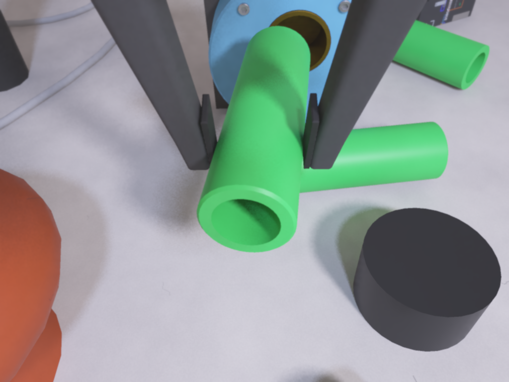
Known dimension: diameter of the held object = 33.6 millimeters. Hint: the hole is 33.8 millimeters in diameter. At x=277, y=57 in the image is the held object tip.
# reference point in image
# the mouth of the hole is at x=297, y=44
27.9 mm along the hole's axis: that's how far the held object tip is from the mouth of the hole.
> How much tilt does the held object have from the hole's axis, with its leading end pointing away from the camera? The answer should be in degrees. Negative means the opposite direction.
2
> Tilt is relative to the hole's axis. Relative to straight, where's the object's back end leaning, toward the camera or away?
It's leaning toward the camera.
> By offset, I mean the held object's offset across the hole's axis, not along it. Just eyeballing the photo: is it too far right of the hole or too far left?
It's too far left.
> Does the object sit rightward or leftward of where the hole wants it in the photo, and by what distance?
Leftward, 11 mm
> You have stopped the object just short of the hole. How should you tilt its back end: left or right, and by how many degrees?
Right, 7°
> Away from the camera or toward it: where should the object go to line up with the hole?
Away from it
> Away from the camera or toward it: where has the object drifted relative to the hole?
Toward it
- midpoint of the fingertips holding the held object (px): x=259, y=156
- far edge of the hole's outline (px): x=299, y=70
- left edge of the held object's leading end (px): x=246, y=60
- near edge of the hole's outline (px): x=294, y=15
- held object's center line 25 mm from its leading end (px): x=272, y=83
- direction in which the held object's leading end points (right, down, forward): [0.13, -0.70, 0.70]
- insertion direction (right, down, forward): [0.00, -0.72, 0.70]
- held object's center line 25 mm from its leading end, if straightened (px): x=279, y=83
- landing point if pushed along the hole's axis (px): x=276, y=33
